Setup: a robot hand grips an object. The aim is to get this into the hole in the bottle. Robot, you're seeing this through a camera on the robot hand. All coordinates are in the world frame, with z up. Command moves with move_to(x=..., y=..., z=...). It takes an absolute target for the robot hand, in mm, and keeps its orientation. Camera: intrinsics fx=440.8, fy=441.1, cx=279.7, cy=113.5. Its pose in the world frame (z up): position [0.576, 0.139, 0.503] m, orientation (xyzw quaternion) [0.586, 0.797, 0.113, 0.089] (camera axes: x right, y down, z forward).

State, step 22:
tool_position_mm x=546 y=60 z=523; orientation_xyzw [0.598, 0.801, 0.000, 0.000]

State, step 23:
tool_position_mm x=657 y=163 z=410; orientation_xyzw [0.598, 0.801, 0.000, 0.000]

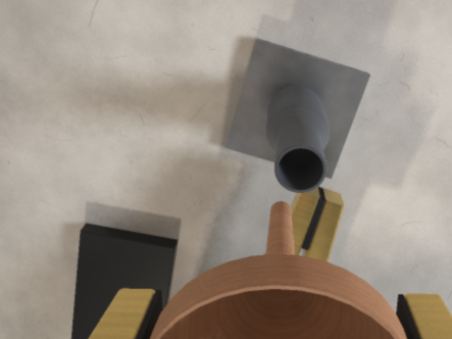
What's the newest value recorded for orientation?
[0.598, 0.801, 0.000, 0.000]
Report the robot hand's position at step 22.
x=546 y=60 z=523
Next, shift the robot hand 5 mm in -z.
move_to(x=657, y=163, z=405)
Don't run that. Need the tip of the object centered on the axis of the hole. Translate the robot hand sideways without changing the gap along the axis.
move_to(x=642, y=167, z=410)
